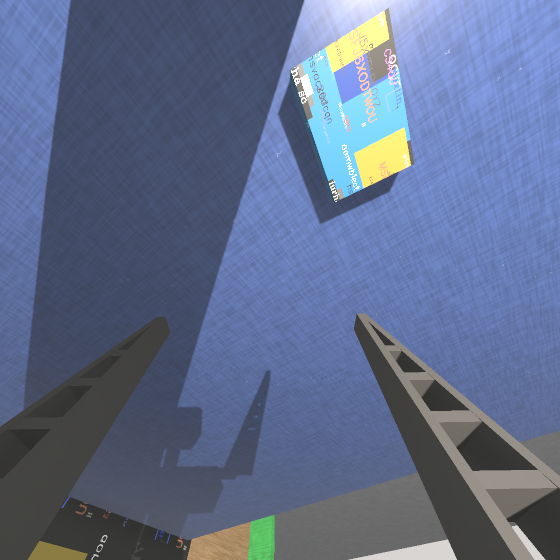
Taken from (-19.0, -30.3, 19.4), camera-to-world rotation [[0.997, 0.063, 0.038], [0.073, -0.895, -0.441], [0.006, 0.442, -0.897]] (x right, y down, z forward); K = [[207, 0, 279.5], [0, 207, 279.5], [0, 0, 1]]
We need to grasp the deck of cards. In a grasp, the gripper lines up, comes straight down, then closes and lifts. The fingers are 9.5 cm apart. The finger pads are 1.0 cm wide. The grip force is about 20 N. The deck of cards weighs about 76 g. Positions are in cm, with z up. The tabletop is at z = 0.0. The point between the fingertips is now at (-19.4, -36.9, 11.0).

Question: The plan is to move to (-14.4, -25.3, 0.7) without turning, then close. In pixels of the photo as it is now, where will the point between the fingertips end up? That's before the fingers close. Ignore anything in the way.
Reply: (347, 106)

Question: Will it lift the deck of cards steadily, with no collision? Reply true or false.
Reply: true
